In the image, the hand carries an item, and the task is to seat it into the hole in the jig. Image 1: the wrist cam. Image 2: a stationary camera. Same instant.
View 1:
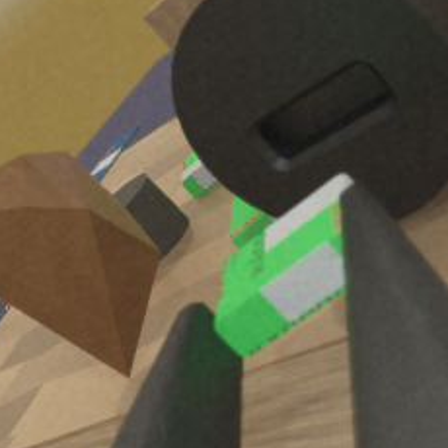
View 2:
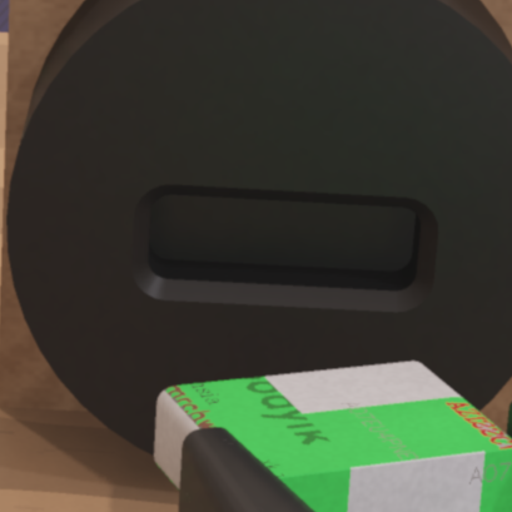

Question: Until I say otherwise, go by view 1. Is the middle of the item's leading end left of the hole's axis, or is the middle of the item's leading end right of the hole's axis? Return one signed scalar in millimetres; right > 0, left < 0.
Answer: 5.2
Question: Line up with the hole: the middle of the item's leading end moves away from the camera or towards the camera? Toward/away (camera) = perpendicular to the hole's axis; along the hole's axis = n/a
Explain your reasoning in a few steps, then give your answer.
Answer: View 1: leading end at (295, 235), hole at (319, 119)
View 2: leading end at (292, 413), hole at (285, 249)
Let g be the gap along the axis, d the offset away from view 1's camera, and s the offset to the right in view 1
s ≈ 5.2 mm
In view 1 it looks 22.6 mm out along the axis: 0.58 g + 0.82 d - 0.02 s = 22.6
In view 2 it looks -0.7 mm across the axis (right is positive): -0.93 d + 0.38 s = -0.7
Solving: g = 35.1 mm, d = 2.9 mm
So: Towards
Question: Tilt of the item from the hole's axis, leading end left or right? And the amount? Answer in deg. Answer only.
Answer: 10° left
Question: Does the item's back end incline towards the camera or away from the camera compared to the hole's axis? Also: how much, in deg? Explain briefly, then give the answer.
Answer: Leading end at (295, 235)
20 mm back along its center line: (296, 283)
If it were straight, that would be at (266, 303)
The difference has a component of 24.9 px towards the camera
At about 3.85 px/mm, that's 24.9 / 3.85 = 6.5 mm
Its back end leans asin(6.5 / 20) = 19° that way, so its leading end points away from the camera
So: 19° towards
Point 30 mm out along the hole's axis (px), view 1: (283, 198)
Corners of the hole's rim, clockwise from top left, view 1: (251, 133), (361, 64), (392, 103), (282, 167)
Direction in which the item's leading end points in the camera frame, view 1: [0.00, -0.45, 0.89]
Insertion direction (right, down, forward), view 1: [0.27, -0.64, 0.72]
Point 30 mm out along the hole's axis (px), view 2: (293, 344)
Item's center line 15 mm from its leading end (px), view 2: (349, 469)
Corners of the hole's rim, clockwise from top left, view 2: (151, 198), (423, 214), (416, 298), (146, 284)
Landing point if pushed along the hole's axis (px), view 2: (283, 294)
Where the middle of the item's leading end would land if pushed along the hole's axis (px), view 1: (336, 137)
